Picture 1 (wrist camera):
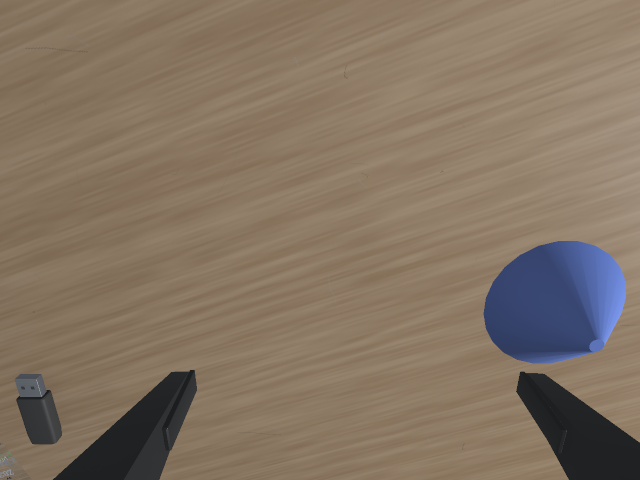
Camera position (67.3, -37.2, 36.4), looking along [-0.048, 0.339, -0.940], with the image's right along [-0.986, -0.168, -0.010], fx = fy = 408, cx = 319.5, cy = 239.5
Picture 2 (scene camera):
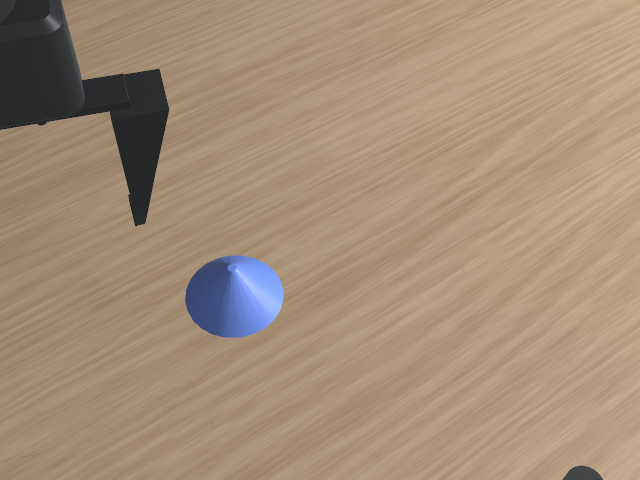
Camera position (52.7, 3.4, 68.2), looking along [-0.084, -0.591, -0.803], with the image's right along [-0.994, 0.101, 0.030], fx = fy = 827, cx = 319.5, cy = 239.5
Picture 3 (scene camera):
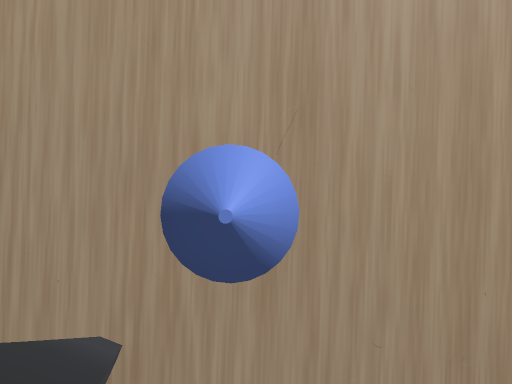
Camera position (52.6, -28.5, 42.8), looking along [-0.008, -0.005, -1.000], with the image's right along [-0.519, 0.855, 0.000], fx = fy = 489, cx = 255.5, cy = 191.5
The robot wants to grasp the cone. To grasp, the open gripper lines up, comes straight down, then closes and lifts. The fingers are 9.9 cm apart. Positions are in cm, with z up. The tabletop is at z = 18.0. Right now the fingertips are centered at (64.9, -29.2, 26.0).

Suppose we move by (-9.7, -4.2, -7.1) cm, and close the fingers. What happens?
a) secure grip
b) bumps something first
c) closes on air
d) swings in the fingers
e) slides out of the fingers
c
